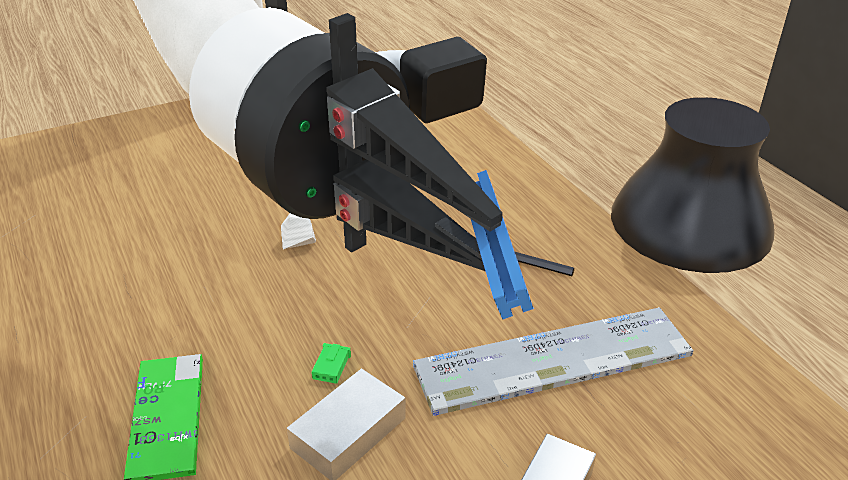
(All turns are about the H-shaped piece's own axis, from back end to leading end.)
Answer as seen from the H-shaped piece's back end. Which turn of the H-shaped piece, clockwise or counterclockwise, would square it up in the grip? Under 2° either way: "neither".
Counterclockwise
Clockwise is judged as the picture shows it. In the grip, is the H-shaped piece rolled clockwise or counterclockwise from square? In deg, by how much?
20° counterclockwise
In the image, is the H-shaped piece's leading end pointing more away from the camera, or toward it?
Toward
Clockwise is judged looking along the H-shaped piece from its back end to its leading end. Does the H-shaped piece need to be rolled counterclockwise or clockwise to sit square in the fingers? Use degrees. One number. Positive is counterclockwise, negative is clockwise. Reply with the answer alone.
+20
